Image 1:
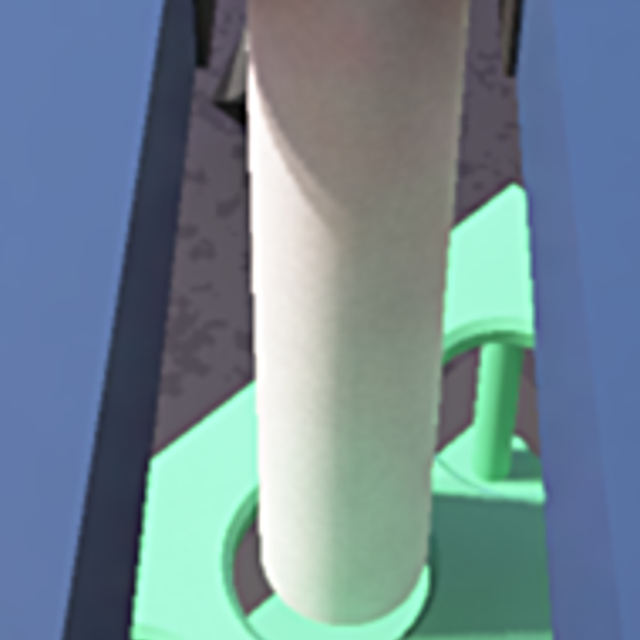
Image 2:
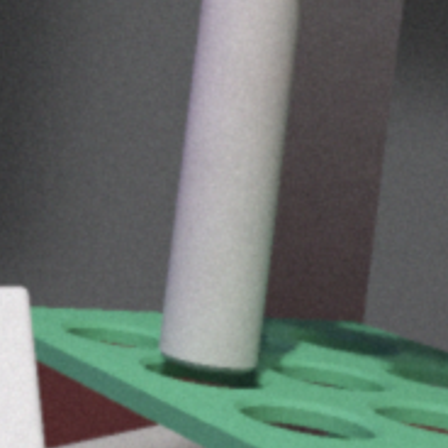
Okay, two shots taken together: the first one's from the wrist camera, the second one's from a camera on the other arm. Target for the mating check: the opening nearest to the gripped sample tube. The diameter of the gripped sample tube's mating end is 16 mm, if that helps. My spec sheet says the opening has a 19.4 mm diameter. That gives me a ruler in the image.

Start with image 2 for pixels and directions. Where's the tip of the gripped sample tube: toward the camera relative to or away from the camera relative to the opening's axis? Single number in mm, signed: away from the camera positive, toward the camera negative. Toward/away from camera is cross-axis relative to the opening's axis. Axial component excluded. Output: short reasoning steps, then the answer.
Image 2: bottom at (206, 361), opening at (204, 371)
Image 1: bottom at (344, 551), opening at (330, 558)
Let g be the gap along the axis, d the offset away from image 2's camera, and s the offset to the right in image 2
s ≈ 0.2 mm
In image 2 it looks 1.6 mm out along the axis: 0.98 g + 0.19 d = 1.6
In image 1 it looks 1.4 mm across the axis (right is positive): 0.99 d + 0.11 s = 1.4
Solving: g = 1.4 mm, d = 1.4 mm
So: +1.4
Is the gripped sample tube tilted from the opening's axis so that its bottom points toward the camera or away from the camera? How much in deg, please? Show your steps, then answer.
If it were straight, the gripped sample tube would be seen about 79° from end-on
It's seen about 79° from end-on
Its top leans 79 - 79 = 0°
So: 0°
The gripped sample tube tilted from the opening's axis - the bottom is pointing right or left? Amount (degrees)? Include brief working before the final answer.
Bottom at (206, 361)
50 mm back along its center line: (245, 55)
If it were straight, that would be at (245, 55)
The difference has a component of 0.1 px left
At about 6.24 px/mm, that's 0.1 / 6.24 = 0.0 mm
Its top leans asin(0.0 / 50) = 0° that way
So: 0°
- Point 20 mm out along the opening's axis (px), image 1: (332, 442)
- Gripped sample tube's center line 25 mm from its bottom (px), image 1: (348, 402)
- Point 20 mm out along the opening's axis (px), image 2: (219, 248)
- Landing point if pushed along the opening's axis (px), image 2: (205, 370)
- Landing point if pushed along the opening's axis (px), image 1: (344, 558)
